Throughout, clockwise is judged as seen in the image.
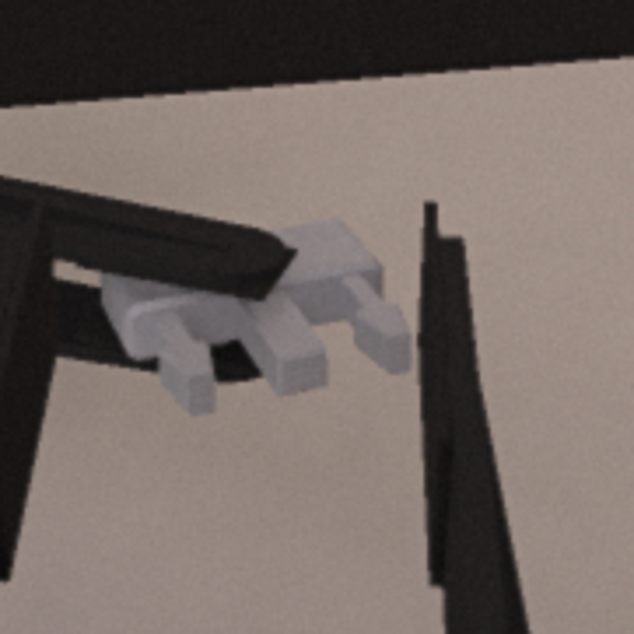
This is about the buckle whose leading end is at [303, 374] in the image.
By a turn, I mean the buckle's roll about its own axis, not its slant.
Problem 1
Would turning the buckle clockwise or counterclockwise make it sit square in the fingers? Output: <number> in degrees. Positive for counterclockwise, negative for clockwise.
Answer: -5

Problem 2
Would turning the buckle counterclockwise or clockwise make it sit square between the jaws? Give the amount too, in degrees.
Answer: Clockwise, 5 deg
